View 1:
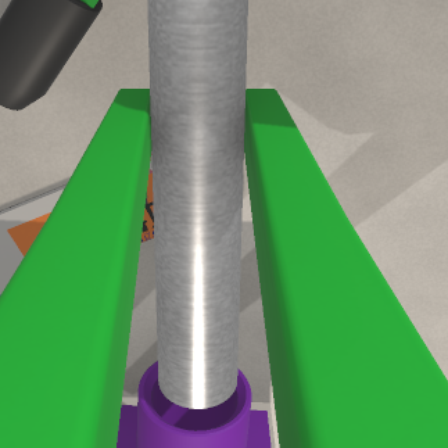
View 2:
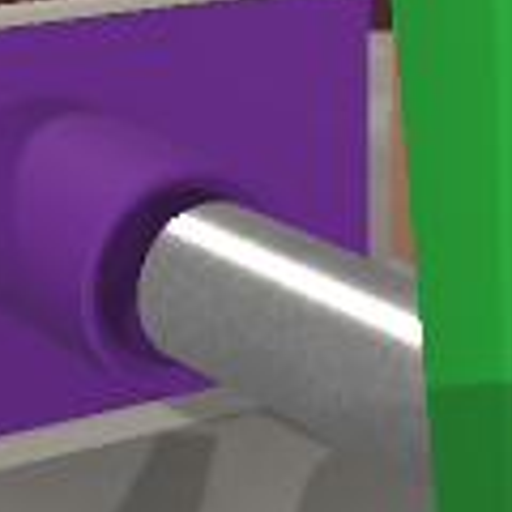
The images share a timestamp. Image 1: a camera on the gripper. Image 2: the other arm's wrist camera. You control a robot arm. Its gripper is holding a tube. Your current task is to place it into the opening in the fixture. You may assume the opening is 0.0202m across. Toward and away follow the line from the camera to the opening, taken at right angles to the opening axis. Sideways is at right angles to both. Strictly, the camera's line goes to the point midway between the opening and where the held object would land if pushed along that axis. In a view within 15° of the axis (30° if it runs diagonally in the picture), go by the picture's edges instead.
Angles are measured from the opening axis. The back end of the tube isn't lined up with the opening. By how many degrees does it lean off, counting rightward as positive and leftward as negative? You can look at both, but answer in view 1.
-3°

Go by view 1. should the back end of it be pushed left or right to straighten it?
right

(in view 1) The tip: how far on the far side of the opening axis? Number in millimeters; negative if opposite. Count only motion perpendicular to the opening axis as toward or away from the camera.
-1

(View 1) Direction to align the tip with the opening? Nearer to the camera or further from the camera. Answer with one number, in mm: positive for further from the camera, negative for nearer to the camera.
1
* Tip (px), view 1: [197, 378]
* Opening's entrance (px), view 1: [195, 390]
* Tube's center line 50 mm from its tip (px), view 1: [197, 185]
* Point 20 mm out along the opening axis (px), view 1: [199, 320]
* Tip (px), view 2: [209, 283]
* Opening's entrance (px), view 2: [190, 282]
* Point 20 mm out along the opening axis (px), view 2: [290, 335]
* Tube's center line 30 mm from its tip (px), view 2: [381, 363]
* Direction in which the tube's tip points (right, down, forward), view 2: [-0.65, -0.29, 0.70]
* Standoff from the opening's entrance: 5 mm
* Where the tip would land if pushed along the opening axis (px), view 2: [186, 271]
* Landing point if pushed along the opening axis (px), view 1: [196, 394]
